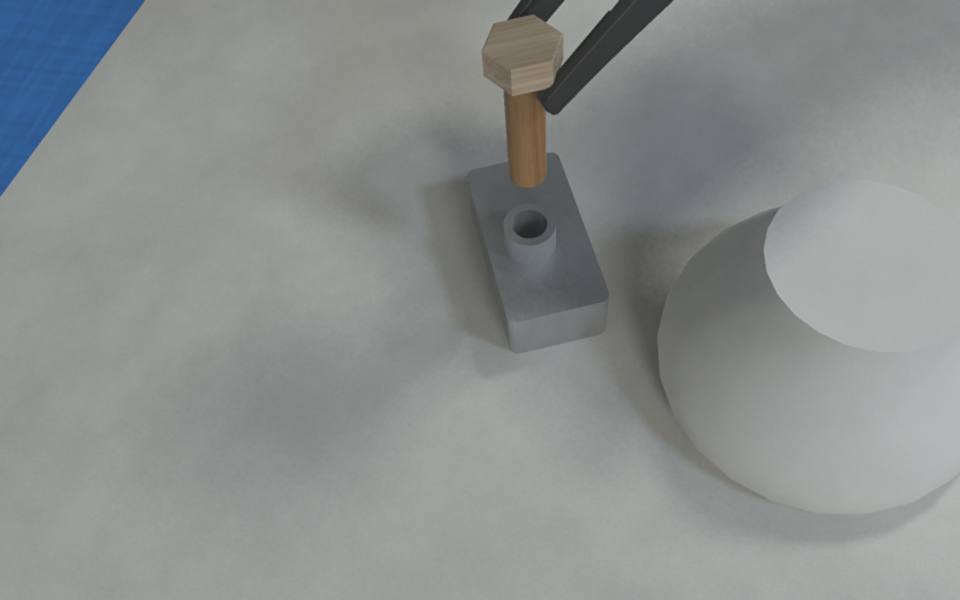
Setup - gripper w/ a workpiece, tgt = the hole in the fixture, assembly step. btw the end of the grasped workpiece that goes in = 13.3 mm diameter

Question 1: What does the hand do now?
It's lined up and straight, so guide it straight in.

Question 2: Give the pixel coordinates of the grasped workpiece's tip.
[527, 173]

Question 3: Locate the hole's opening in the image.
[529, 224]

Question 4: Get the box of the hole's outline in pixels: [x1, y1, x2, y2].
[511, 210, 547, 238]

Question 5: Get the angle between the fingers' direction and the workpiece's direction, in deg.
66

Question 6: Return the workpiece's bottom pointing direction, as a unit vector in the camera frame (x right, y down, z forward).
[0.07, 0.53, 0.85]

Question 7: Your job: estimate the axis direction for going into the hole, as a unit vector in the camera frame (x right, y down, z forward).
[0.07, 0.53, 0.85]

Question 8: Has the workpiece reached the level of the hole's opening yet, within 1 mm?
no

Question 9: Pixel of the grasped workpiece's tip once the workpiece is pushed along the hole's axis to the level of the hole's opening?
[529, 224]

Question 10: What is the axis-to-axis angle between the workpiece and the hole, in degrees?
0
